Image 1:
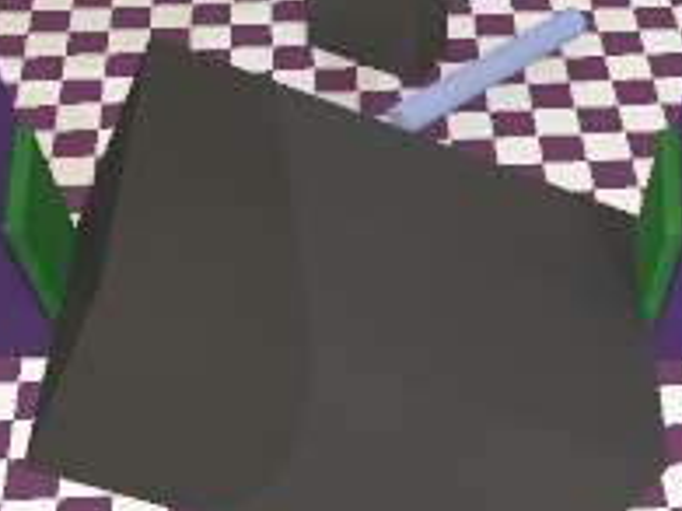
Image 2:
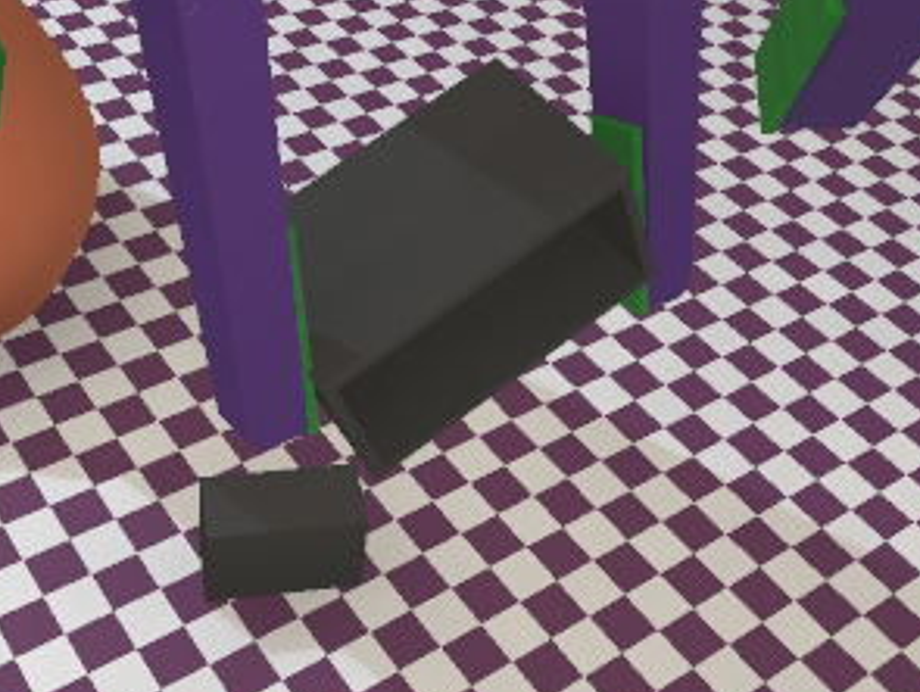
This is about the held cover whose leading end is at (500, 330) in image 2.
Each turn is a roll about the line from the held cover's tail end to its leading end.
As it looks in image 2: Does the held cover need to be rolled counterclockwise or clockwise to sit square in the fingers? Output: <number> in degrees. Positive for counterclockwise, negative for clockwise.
-24.9
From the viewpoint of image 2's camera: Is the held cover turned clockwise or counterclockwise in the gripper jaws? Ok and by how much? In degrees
Counterclockwise, 24.9 degrees
